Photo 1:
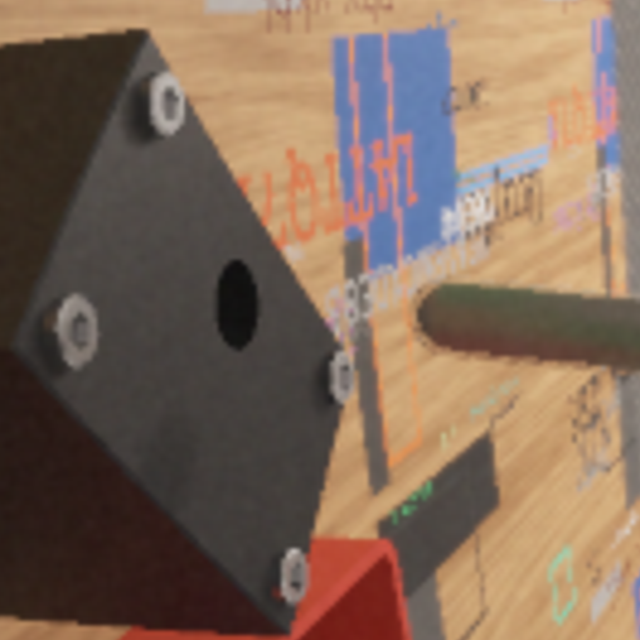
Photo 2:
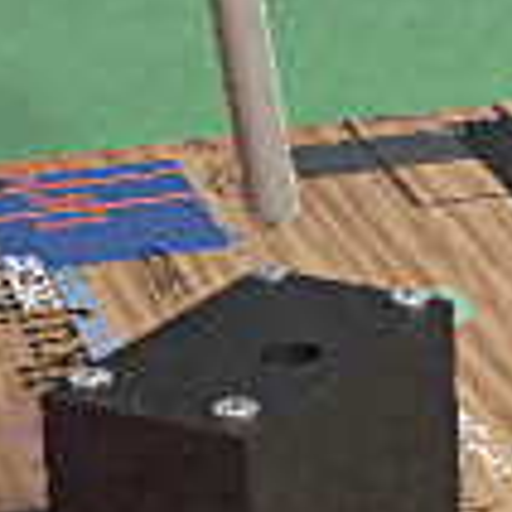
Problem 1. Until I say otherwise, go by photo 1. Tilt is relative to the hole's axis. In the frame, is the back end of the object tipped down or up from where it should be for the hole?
down

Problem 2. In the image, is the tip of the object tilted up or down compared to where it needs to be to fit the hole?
up

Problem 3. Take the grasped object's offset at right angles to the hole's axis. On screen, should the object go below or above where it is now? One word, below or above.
above

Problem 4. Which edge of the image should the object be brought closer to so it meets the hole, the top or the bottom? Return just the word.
top

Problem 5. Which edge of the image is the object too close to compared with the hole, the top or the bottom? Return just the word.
bottom
